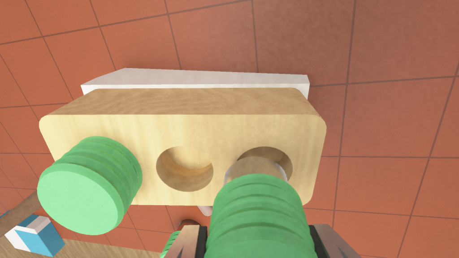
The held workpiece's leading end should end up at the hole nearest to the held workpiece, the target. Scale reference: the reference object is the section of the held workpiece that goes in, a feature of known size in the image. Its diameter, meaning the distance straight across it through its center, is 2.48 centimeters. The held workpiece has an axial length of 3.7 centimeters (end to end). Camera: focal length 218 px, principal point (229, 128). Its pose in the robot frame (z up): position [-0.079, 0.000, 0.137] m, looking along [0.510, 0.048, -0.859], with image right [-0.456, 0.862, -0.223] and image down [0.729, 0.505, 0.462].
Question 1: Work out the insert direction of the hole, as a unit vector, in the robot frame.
[0.09, -0.17, -0.98]
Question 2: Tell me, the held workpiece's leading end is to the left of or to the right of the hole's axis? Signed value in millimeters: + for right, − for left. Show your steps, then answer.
Leading end at (255, 180), hole at (262, 171)
Gap along the axis ≈ 6.7 mm
Pushed straight in, it lands at (253, 169)
Its miss has a component of 8.8 px left
Scale that way ≈ 2.35 px/mm
Offset = 8.8 / 2.35 = 3.7 mm
Answer: -3.7
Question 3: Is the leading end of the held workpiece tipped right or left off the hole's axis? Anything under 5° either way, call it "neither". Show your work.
Leading end at (255, 180)
30 mm back along its center line: (258, 252)
If it were straight, that would be at (262, 253)
The difference has a component of 3.7 px left
At about 3.59 px/mm, that's 3.7 / 3.59 = 1.0 mm
Its rear end leans asin(1.0 / 30) = 2° that way, so its leading end points right
Answer: neither
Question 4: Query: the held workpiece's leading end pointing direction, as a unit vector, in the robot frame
[0.08, -0.13, -0.99]
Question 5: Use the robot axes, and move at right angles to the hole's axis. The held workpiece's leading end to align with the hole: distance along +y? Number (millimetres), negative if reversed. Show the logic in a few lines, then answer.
Move right ≈ 3.7 mm, along [-0.60, 0.78, -0.19]
Move to the far side ≈ 1.2 mm, along [0.80, 0.60, -0.03]
y: 3.7 × 0.78 + 1.2 × 0.6 = 3.6 mm
Answer: 3.6
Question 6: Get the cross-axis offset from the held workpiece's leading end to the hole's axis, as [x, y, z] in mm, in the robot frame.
[-1.2, 3.7, -0.7]
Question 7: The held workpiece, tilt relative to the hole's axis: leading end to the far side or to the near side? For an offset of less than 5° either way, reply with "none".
none
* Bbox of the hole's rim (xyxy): [234, 146, 292, 192]
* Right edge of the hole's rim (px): (292, 167)
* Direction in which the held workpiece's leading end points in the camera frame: [0.07, -0.47, 0.88]
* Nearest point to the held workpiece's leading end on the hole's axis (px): (264, 181)
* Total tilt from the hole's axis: 2°
